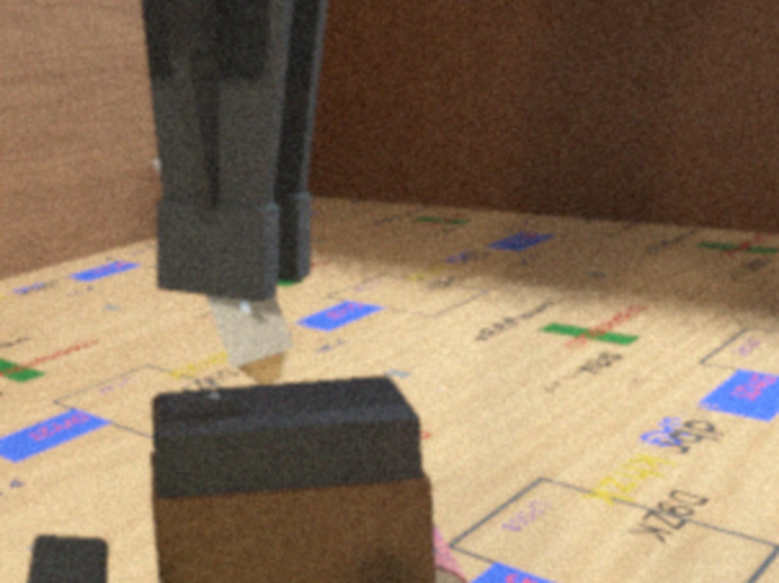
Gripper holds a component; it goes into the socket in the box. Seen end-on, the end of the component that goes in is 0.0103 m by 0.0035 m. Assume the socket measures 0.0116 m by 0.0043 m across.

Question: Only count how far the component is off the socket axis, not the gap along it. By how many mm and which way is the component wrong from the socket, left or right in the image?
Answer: 10.9 mm right
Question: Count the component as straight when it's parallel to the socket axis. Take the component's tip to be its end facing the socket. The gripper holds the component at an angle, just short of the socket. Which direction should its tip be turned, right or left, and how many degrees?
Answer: Left, 15 degrees
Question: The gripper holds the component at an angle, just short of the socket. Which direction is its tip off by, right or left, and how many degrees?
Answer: Right, 15 degrees
